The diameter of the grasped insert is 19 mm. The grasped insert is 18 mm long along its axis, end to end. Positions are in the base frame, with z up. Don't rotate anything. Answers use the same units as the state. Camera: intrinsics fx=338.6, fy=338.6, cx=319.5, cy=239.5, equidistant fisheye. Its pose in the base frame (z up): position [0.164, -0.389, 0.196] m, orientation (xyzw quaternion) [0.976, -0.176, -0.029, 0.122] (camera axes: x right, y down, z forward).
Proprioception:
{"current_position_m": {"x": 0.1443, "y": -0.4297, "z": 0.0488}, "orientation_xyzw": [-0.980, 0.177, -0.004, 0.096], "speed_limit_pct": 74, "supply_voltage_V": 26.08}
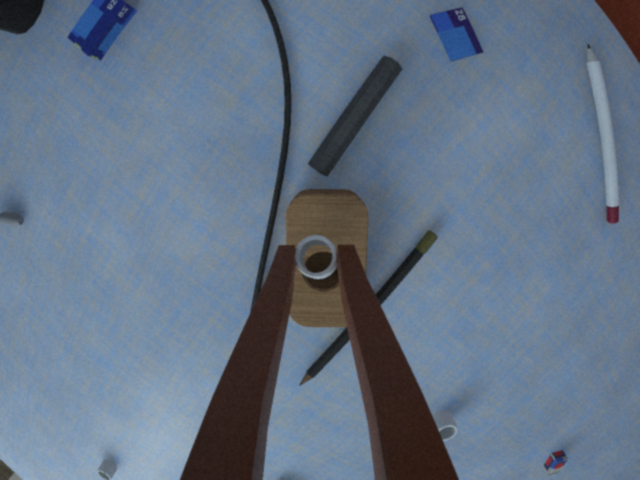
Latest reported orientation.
[-0.980, 0.177, -0.004, 0.096]

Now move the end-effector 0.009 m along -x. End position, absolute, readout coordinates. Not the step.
{"x": 0.1353, "y": -0.4297, "z": 0.0488}

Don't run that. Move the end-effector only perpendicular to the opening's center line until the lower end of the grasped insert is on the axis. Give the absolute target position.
{"x": 0.1431, "y": -0.4401, "z": 0.0488}
